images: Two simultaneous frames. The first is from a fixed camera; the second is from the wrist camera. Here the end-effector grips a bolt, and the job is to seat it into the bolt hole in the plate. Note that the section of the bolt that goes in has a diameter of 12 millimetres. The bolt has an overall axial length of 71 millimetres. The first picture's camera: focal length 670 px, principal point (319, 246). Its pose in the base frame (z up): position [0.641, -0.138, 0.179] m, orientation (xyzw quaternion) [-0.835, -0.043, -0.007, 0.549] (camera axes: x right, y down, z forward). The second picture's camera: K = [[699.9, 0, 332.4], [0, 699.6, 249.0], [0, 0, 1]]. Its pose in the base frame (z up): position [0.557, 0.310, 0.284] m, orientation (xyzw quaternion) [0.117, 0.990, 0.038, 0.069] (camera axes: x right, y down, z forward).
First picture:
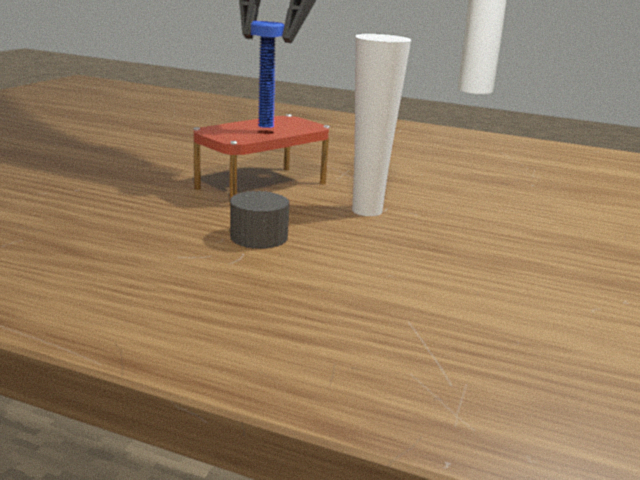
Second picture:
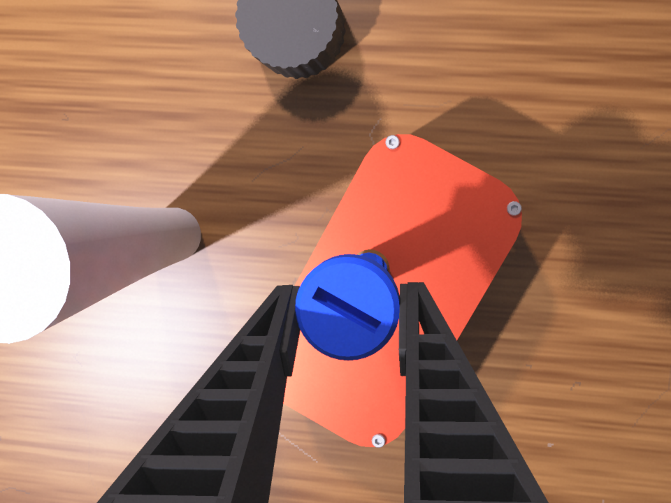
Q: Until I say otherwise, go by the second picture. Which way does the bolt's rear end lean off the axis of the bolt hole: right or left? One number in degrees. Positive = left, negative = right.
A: 0

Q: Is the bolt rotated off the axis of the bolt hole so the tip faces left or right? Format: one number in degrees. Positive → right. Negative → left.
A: 0

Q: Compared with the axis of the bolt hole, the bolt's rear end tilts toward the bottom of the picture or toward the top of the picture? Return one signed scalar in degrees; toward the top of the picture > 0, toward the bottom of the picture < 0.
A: 0

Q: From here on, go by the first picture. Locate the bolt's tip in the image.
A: (265, 126)

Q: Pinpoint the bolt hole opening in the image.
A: (265, 132)

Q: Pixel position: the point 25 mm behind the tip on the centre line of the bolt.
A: (266, 90)

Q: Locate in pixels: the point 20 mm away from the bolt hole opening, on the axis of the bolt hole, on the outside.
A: (266, 104)

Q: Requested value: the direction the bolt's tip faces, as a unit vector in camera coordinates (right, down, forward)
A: [-0.05, 0.92, 0.40]

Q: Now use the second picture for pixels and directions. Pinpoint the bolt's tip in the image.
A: (369, 270)

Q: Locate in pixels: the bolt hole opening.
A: (369, 269)

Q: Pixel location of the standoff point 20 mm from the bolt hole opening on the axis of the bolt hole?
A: (364, 277)

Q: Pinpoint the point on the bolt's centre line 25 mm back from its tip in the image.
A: (362, 281)

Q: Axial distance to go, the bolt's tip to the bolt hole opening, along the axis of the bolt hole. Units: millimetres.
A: 4.3 mm

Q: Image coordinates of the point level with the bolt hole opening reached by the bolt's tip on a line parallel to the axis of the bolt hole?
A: (370, 269)

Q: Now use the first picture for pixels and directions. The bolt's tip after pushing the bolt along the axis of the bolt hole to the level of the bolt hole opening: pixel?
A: (265, 132)
